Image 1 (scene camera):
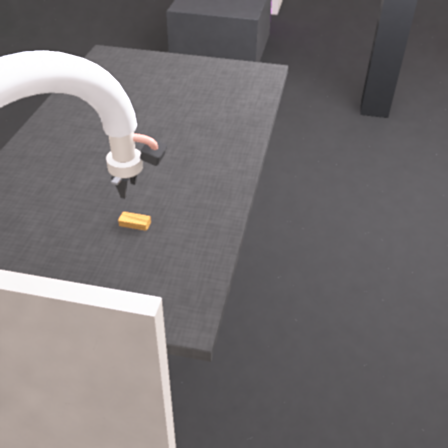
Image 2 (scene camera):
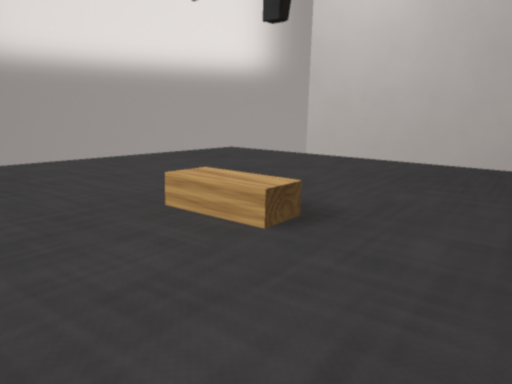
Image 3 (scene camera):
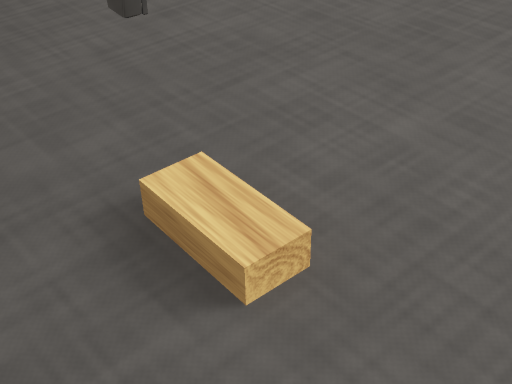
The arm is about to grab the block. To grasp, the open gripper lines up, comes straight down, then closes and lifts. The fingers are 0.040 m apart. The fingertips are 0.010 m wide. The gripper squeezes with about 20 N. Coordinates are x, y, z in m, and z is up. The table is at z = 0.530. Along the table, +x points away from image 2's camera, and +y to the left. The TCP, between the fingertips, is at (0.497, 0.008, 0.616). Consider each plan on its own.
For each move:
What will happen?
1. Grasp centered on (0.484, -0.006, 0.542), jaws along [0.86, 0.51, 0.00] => A finger hits the block on the way in.
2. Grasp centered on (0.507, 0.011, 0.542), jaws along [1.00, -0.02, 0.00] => A finger hits the block on the way in.
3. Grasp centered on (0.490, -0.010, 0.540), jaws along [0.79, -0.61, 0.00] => It's held firmly, and lifts cleanly.
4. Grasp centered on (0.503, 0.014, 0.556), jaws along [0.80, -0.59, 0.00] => The fingers miss it, and close on air.
